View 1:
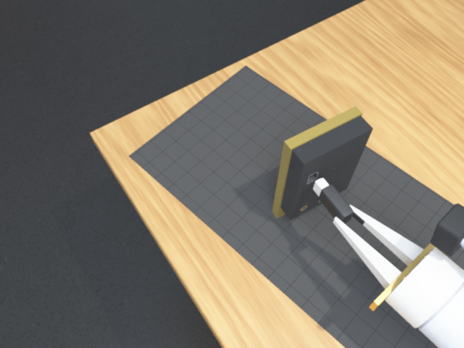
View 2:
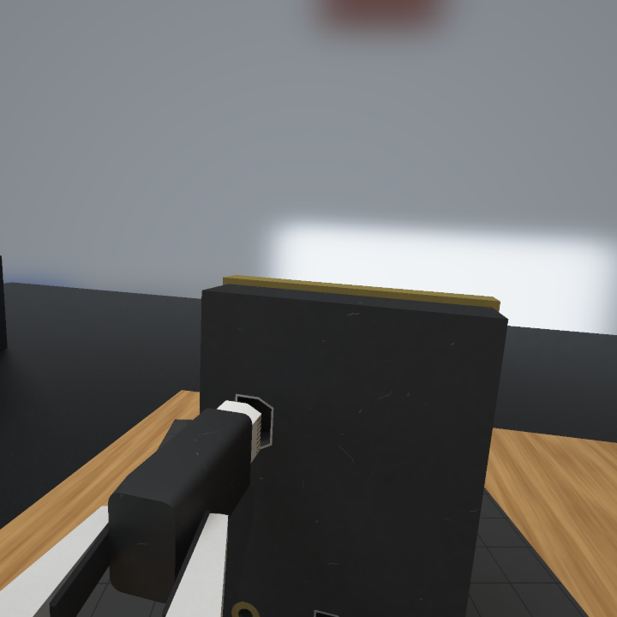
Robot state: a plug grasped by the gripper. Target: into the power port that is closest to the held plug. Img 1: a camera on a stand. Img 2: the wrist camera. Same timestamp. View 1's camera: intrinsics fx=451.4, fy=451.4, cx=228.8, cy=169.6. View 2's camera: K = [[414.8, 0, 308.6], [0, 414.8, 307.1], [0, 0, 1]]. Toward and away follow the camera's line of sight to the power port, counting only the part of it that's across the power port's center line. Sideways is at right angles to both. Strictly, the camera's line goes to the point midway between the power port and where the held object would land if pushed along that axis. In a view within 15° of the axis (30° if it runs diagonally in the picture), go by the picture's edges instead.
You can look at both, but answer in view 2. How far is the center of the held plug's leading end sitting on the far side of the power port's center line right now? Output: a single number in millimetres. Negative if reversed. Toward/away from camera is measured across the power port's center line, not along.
-2

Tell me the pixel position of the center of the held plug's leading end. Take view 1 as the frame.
(318, 182)

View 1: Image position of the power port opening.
(312, 177)

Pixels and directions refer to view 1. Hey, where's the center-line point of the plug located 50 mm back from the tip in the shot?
(344, 215)

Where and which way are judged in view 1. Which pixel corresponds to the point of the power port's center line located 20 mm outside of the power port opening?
(322, 190)

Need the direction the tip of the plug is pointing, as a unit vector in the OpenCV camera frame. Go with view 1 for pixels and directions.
[-0.50, -0.73, 0.47]

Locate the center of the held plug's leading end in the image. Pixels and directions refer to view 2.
(243, 428)

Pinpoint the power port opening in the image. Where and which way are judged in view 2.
(253, 423)

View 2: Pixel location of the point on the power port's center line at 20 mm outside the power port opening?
(230, 451)

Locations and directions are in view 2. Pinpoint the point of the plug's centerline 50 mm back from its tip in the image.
(154, 532)

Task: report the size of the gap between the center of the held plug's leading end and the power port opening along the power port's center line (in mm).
10 mm

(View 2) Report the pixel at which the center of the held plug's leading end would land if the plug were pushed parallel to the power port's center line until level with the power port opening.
(253, 416)

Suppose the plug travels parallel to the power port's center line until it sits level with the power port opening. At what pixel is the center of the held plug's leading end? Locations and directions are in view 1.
(313, 176)
